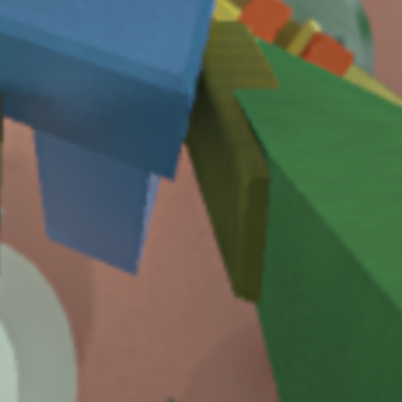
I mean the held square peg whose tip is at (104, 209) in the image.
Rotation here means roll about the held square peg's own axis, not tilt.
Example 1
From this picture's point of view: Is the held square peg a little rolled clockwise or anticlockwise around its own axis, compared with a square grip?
Clockwise
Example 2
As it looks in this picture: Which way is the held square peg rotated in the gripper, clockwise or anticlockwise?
Clockwise
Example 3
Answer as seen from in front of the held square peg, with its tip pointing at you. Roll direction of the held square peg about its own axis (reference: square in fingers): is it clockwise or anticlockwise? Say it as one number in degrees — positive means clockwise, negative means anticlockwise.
-21
